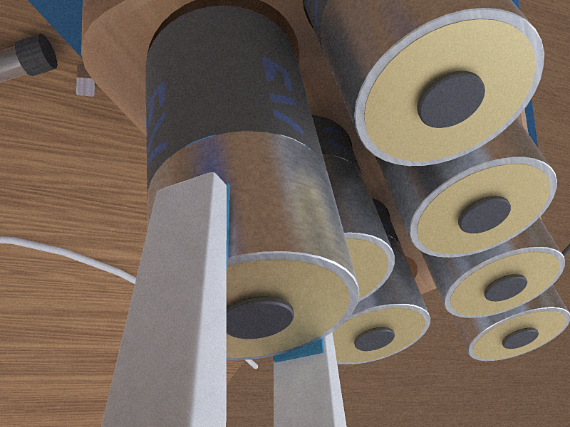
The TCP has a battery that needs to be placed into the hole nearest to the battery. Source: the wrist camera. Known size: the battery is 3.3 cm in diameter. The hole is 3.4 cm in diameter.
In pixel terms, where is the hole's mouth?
(224, 64)
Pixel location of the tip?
(222, 71)
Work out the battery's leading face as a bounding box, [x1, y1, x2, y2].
[145, 5, 295, 127]
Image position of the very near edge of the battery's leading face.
(207, 6)
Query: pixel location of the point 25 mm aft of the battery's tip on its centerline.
(233, 152)
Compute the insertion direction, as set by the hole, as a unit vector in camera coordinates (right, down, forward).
[-0.20, -0.75, 0.63]
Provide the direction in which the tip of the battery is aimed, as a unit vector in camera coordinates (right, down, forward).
[-0.16, -0.77, 0.62]
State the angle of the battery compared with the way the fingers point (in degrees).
7.9°
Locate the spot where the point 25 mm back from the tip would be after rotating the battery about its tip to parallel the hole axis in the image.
(239, 149)
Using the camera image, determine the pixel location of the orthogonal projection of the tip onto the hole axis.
(226, 69)
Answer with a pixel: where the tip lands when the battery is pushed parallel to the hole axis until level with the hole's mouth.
(221, 66)
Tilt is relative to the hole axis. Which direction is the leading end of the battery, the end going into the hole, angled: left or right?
right
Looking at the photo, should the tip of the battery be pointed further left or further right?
It should be pointed further left.
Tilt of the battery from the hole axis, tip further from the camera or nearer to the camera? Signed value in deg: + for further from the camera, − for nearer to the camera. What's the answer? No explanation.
-0.8
